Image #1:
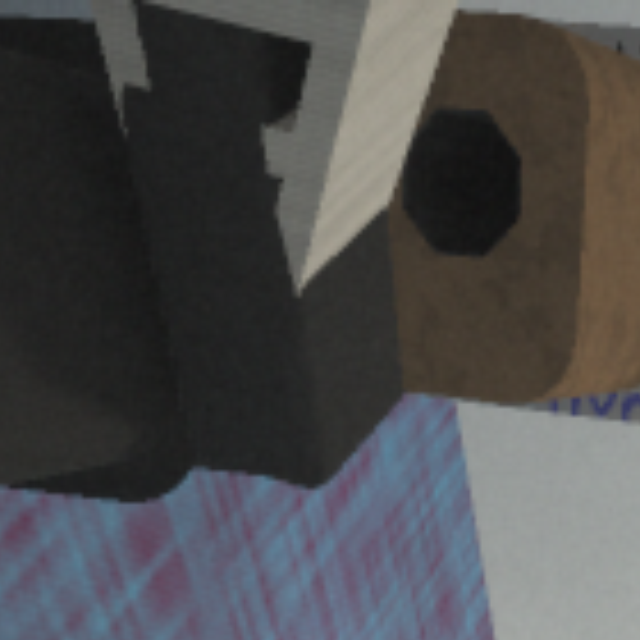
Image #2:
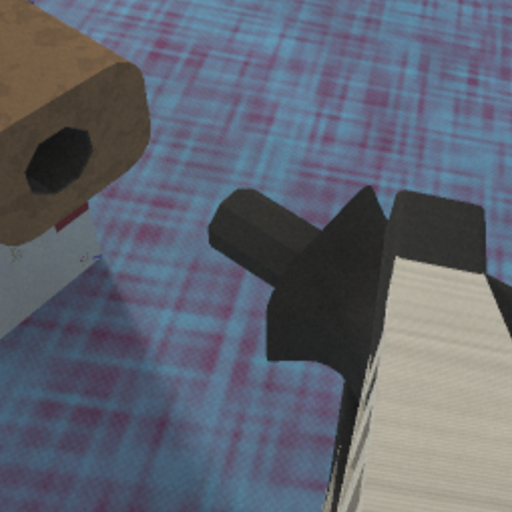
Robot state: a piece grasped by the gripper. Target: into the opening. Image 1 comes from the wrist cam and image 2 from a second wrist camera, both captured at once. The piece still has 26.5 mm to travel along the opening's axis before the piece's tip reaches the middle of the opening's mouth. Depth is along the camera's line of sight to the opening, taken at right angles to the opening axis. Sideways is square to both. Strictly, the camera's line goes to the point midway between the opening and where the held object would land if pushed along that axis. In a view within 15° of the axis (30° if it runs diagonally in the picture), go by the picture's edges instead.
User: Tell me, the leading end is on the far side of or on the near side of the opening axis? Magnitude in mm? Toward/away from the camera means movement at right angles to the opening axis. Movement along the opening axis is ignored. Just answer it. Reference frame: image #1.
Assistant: 0 mm
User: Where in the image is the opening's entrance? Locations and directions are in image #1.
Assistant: (461, 183)
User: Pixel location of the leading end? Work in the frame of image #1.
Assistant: (313, 279)
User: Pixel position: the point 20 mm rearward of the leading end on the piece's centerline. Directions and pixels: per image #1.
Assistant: (167, 273)
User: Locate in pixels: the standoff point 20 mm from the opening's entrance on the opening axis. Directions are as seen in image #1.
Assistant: (356, 166)
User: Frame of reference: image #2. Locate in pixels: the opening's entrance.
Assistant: (60, 161)
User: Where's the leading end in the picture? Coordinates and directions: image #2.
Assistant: (230, 215)
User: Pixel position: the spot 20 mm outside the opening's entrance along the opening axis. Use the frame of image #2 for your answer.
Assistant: (158, 226)
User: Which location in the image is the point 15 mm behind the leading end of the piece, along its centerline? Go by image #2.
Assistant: (309, 265)
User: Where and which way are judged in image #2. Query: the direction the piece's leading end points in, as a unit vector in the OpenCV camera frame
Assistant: [-0.85, -0.47, 0.25]
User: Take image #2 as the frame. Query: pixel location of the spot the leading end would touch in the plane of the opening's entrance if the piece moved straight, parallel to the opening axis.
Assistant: (102, 134)
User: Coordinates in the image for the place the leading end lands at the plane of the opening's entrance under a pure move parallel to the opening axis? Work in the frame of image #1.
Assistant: (454, 284)
